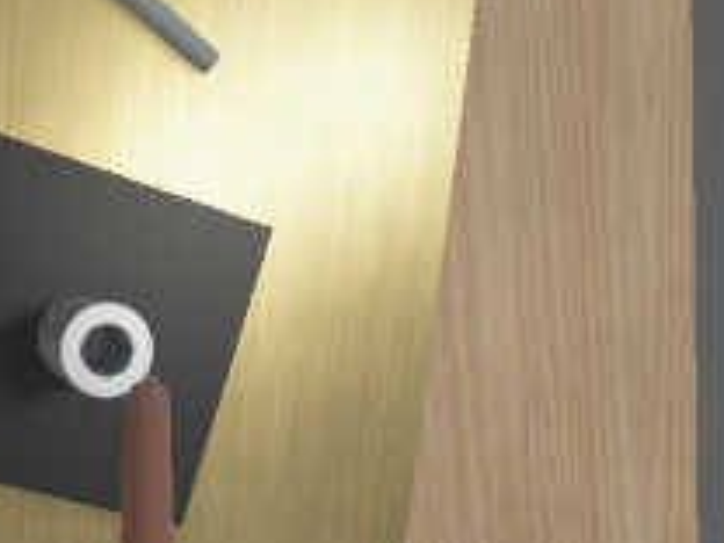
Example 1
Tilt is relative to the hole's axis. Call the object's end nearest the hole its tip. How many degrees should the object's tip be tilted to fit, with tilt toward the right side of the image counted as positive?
-14°
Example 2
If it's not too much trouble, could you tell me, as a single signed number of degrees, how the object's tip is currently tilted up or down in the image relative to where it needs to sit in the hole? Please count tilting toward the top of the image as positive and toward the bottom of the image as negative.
+20°
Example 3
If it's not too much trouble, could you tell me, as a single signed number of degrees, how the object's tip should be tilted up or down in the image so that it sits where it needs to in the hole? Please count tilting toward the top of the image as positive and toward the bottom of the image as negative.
-20°
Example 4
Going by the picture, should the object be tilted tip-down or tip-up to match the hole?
tip-down
